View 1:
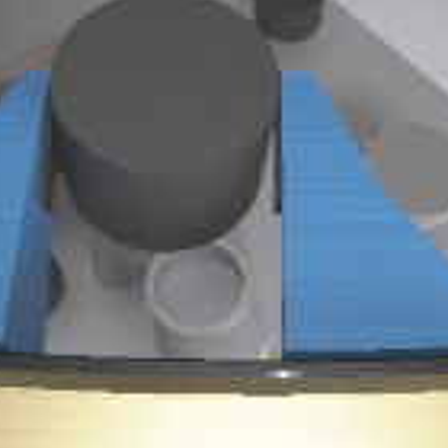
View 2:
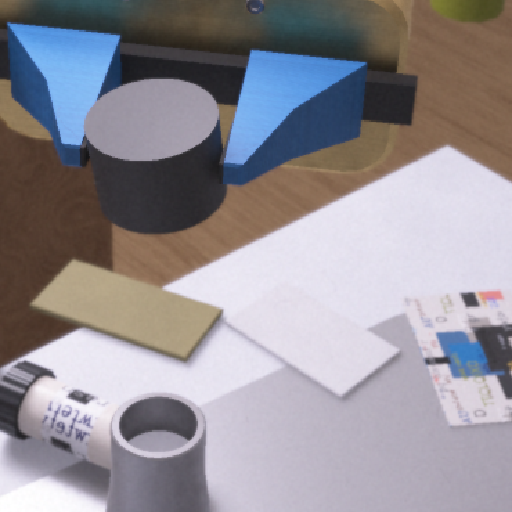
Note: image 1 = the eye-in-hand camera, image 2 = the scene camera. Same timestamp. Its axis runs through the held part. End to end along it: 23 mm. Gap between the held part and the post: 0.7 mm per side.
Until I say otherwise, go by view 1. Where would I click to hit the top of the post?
(198, 283)

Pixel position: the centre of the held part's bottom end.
(163, 162)

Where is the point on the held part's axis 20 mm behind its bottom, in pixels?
(164, 88)

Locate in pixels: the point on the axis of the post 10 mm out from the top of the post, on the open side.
(195, 270)

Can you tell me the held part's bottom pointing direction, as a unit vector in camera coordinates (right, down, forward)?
[-0.11, 0.60, 0.79]

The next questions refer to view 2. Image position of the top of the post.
(158, 424)

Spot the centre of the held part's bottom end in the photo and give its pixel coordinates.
(163, 192)

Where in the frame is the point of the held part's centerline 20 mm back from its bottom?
(153, 128)

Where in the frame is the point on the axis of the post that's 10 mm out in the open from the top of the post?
(158, 397)

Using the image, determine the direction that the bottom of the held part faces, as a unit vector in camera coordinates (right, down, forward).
[0.06, 0.75, 0.66]

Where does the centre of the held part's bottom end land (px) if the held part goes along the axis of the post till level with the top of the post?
(162, 413)

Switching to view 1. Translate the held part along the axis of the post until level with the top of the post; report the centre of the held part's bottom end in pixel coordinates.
(197, 301)

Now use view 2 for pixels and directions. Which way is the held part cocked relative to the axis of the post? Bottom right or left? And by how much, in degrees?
Right, 7°

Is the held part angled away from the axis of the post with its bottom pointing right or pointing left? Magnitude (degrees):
Right, 7°

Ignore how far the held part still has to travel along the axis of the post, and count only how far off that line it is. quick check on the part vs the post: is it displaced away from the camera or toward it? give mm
away from the camera, 4 mm

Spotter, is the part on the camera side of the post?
No

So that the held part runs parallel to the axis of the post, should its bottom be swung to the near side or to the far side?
Near side

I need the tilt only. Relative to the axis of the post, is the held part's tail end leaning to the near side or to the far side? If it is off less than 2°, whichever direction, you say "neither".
Near side

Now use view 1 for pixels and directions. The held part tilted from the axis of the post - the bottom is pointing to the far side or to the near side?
Near side

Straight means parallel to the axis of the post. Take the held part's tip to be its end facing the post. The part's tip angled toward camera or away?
toward
